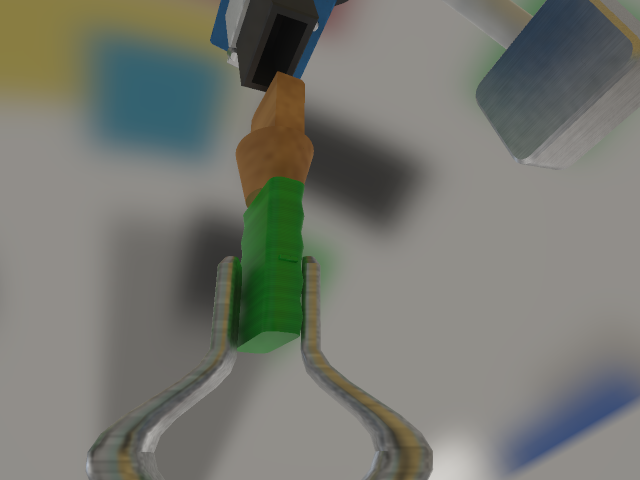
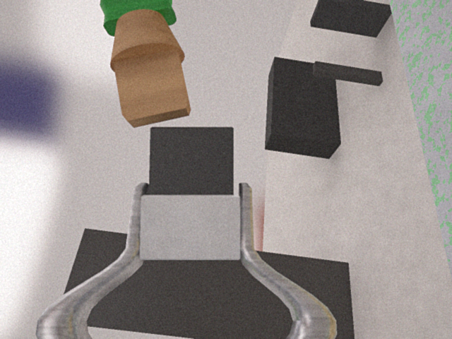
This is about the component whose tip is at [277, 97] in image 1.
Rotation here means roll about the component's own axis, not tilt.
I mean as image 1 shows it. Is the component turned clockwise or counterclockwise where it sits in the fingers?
Clockwise
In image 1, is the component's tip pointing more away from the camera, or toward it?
Away
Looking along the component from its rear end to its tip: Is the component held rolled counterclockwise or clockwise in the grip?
Clockwise
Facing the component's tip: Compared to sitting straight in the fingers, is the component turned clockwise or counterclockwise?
Counterclockwise
